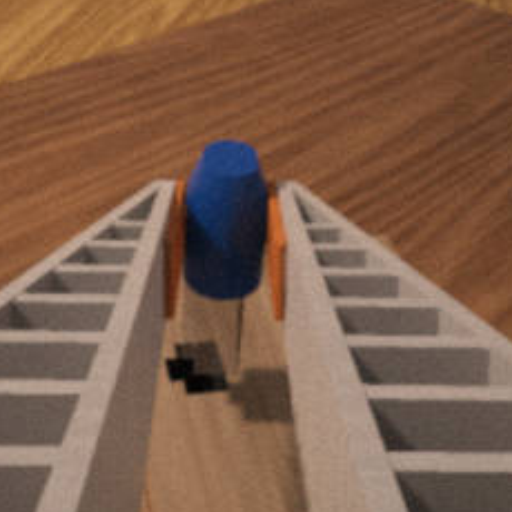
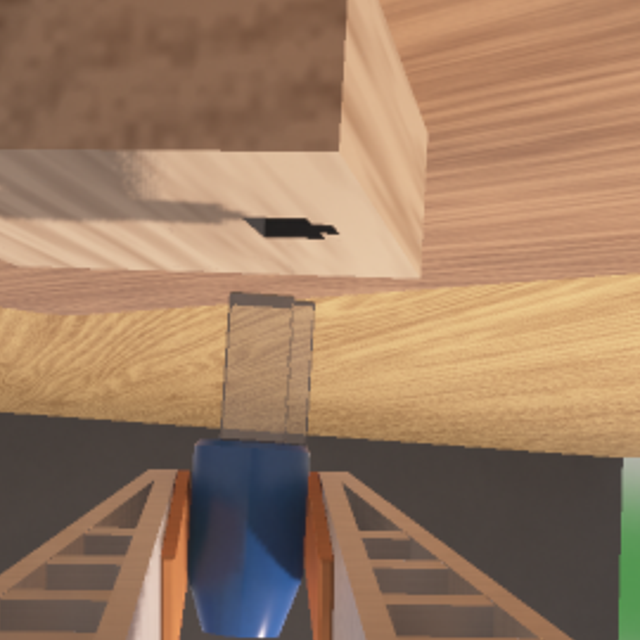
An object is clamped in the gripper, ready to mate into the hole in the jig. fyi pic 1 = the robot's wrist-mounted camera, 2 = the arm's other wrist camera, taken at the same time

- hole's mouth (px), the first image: (201, 366)
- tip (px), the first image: (216, 350)
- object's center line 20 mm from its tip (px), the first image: (224, 241)
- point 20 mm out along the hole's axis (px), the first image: (208, 265)
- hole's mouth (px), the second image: (284, 228)
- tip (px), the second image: (261, 300)
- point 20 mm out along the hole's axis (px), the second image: (273, 409)
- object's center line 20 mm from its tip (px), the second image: (249, 492)
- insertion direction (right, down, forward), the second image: [0.07, -0.99, 0.14]
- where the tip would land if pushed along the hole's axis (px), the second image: (267, 216)
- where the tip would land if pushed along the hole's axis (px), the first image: (212, 395)
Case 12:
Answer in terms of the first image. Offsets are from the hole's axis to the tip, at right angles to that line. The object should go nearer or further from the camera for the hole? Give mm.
Further, 6.5 mm.
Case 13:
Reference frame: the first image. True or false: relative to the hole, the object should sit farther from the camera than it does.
True
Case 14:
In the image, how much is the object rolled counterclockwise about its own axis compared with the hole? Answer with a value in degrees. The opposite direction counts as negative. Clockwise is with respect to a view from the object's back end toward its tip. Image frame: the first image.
-13
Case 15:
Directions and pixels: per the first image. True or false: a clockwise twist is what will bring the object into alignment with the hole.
False
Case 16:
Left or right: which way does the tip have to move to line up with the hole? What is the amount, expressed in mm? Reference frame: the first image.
2.2 mm left
